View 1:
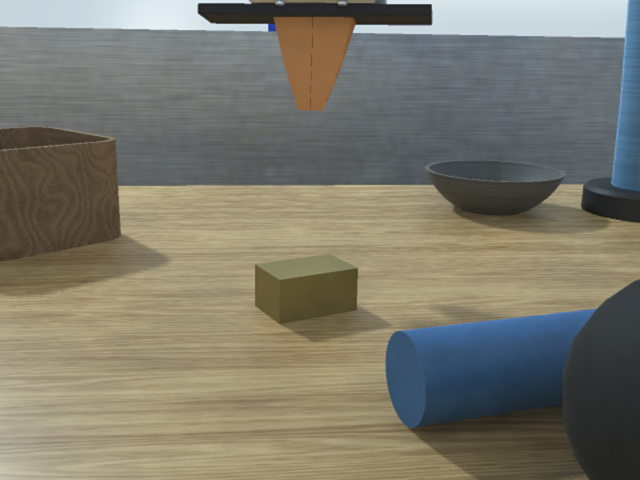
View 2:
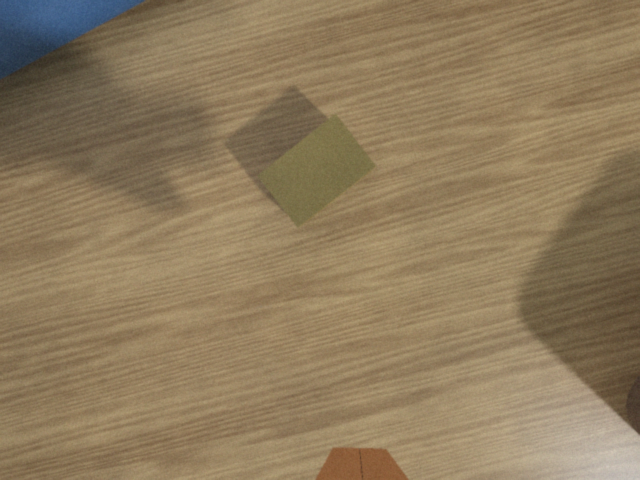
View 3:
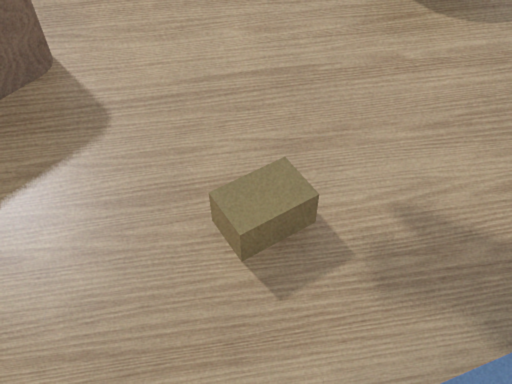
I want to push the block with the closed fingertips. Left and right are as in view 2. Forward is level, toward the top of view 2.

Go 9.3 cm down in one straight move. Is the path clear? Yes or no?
No
